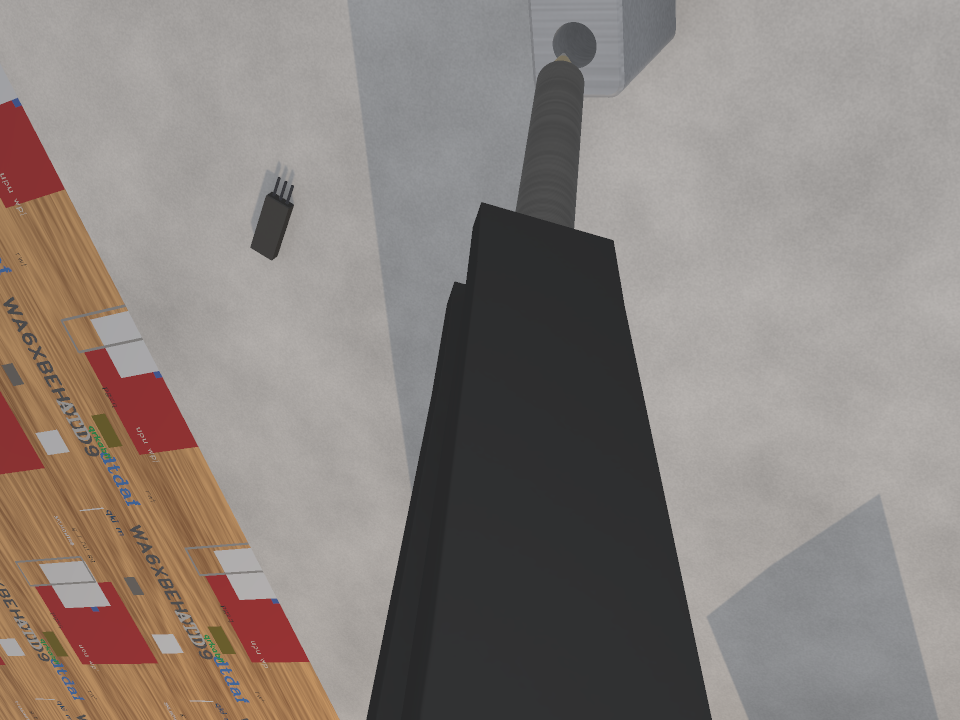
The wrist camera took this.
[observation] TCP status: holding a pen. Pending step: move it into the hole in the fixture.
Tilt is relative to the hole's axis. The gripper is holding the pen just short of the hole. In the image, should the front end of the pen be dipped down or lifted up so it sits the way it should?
down
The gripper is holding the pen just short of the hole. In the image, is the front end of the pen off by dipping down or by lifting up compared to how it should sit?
up
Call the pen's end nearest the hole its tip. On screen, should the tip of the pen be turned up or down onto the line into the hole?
down
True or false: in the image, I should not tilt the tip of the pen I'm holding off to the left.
True
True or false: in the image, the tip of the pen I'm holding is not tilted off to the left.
False
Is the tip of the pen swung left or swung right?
It's swung left.
